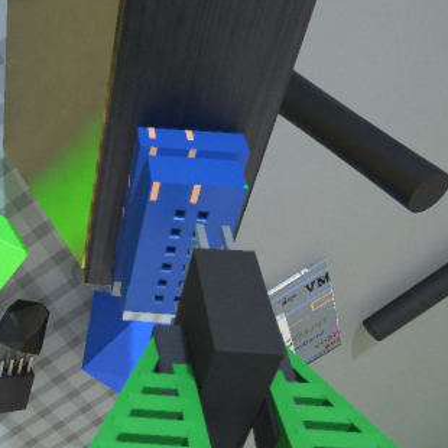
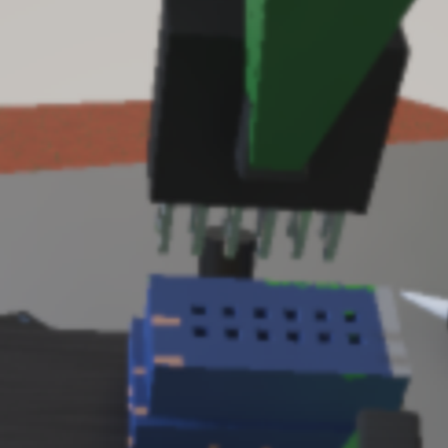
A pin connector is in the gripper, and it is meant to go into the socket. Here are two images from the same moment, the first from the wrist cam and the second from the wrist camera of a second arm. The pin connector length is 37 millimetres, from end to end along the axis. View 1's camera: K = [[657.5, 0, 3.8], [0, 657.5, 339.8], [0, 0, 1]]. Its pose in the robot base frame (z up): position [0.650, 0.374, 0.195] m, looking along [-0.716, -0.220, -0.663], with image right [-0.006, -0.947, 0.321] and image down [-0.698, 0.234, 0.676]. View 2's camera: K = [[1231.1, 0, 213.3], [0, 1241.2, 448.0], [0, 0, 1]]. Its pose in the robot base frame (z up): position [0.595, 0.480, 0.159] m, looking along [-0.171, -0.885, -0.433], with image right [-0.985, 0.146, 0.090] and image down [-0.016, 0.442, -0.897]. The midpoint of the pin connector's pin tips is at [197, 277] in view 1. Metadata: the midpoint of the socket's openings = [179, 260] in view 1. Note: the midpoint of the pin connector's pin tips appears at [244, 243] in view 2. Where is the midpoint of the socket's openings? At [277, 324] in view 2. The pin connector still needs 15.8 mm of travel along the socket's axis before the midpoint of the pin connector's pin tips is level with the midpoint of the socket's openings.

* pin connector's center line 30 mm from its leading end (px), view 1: [219, 381]
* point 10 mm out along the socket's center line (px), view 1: [184, 287]
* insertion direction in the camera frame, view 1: [0.08, -0.70, 0.71]
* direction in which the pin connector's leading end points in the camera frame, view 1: [0.08, -0.70, 0.71]
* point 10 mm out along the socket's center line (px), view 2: [288, 277]
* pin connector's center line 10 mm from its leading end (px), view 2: [254, 190]
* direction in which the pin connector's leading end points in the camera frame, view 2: [-0.13, 0.65, 0.75]
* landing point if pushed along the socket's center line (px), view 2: [230, 319]
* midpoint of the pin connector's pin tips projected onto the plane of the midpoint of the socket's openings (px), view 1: [189, 233]

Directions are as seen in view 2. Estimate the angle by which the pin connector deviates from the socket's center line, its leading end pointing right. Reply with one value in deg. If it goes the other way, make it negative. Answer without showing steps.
0

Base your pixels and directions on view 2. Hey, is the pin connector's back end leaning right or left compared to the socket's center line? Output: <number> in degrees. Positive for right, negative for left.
0

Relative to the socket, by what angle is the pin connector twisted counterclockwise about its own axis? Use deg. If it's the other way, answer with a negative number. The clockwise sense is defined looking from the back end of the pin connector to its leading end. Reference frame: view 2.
1

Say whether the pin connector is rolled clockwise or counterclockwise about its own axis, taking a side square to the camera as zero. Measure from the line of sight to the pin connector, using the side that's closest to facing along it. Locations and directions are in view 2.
counterclockwise

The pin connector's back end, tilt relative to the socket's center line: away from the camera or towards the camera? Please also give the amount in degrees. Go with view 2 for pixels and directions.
0 degrees
